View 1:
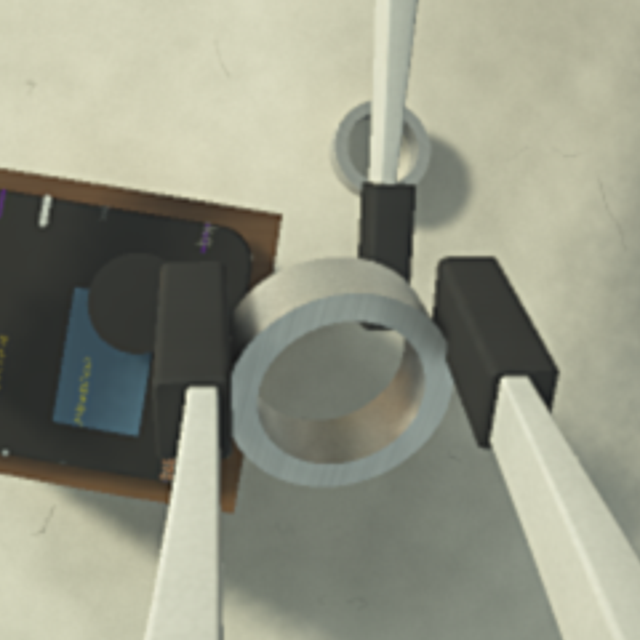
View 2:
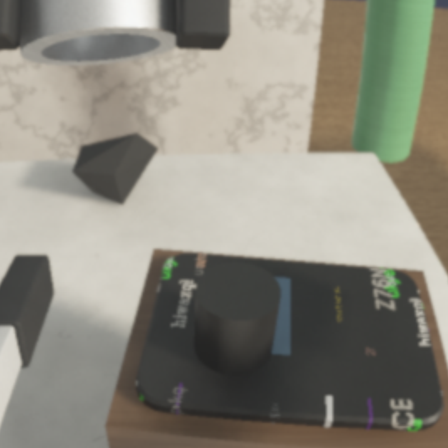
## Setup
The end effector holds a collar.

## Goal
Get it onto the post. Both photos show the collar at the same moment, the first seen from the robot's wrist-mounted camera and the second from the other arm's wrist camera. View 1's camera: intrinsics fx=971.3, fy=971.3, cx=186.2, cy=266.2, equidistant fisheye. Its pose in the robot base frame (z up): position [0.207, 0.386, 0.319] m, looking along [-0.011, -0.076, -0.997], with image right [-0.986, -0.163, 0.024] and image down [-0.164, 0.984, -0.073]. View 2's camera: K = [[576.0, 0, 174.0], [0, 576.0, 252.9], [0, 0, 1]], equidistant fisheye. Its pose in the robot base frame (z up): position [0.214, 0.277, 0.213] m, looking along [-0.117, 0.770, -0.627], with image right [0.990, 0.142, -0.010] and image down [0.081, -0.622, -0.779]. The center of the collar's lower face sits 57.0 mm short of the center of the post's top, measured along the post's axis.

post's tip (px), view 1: [137, 303]
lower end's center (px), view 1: [326, 354]
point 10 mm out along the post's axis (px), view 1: [136, 301]
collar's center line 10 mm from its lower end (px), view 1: [340, 391]
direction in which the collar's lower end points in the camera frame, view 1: [-0.08, -0.44, 0.89]
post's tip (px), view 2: [238, 289]
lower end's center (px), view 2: [100, 48]
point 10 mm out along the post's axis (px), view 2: [240, 257]
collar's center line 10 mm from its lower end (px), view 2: [97, 2]
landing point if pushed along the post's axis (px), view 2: [118, 266]
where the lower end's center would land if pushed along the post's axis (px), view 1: [280, 349]

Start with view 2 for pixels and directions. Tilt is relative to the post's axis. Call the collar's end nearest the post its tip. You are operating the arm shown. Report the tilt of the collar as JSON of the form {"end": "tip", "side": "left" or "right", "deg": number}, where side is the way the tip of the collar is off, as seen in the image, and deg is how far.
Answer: {"end": "tip", "side": "right", "deg": 4}

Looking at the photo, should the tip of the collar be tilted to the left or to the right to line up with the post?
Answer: To the left.

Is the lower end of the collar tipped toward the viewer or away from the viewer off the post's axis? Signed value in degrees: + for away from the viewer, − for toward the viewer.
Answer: -31

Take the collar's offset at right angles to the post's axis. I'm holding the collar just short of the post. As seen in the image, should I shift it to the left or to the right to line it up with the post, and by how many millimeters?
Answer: To the right, 29.6 mm

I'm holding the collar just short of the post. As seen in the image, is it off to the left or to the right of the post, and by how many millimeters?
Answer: To the left, 29.6 mm

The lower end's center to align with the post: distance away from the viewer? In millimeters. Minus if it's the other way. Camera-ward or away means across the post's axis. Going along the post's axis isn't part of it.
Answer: -9.0
